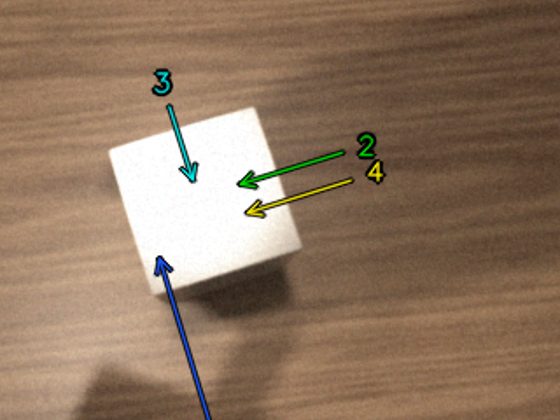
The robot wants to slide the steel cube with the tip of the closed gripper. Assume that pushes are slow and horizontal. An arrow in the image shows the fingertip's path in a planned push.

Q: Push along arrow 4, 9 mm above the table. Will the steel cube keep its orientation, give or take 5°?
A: Yes
